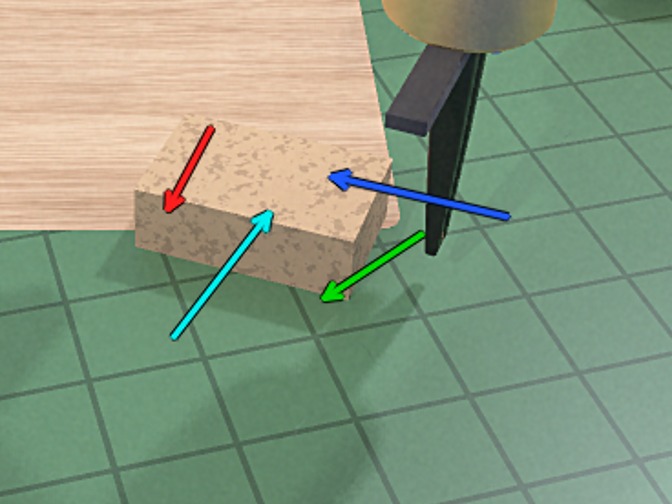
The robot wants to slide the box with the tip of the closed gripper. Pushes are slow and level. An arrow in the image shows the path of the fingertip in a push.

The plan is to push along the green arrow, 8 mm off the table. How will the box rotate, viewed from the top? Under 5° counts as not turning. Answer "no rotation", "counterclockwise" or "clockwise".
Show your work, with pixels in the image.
The push goes from [421, 234] to [324, 298].
In the image, it goes mostly left.
The center of mass is at [263, 202]. Projected to the push's height, it's at [263, 214].
The push's line passes below the center of mass.
Pushing left, below the center of mass, turns it clockwise.
Answer: clockwise
